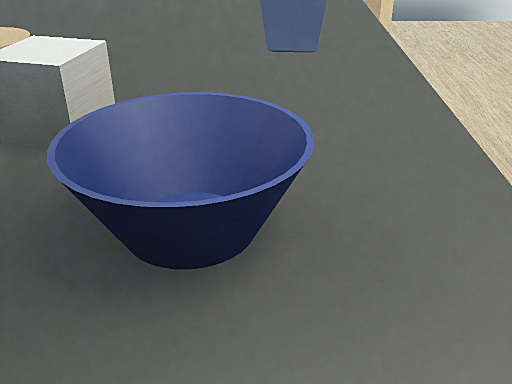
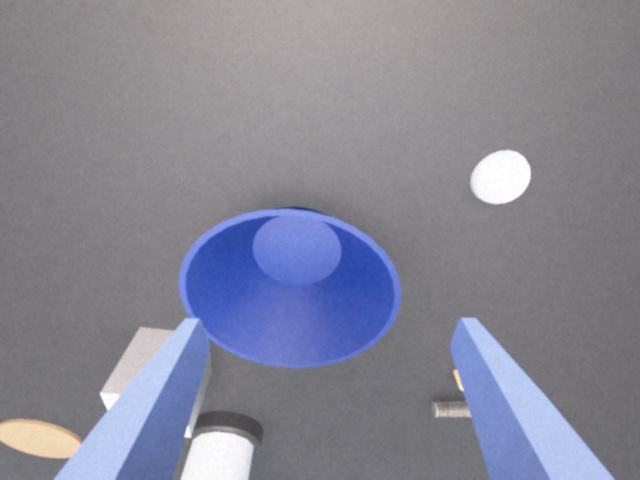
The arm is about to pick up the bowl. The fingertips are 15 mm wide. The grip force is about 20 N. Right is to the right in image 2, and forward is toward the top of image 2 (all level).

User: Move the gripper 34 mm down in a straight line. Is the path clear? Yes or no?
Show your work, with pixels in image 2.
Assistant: Path of the gripper's tip: (328, 332) to (328, 266)
Height above the table: 117 mm to 84 mm
Nothing is in the way.
Answer: Yes
